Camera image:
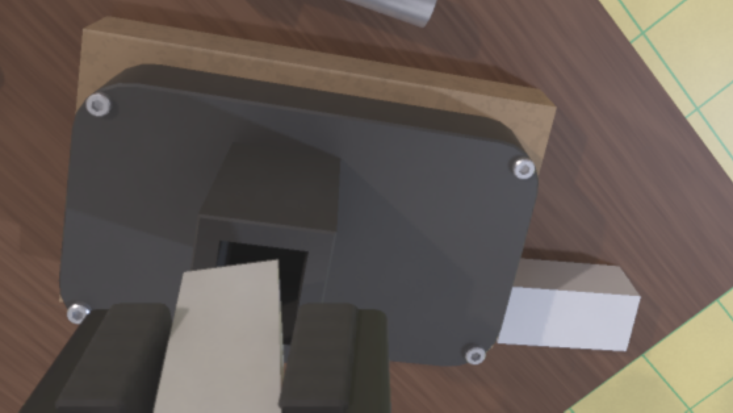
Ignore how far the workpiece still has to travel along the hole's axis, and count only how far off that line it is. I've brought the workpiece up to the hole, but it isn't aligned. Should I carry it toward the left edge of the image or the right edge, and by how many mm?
The right edge, 3 mm
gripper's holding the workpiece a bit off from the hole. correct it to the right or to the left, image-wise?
to the right
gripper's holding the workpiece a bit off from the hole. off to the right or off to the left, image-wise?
to the left
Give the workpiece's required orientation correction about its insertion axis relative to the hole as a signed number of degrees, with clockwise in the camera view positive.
11°
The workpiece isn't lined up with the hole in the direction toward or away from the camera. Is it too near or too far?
Too near
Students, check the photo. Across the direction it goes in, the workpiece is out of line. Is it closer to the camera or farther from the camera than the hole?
Closer
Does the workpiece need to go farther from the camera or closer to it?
Farther from the camera, by 3 mm.
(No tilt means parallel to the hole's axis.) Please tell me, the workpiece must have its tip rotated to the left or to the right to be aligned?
To the right.
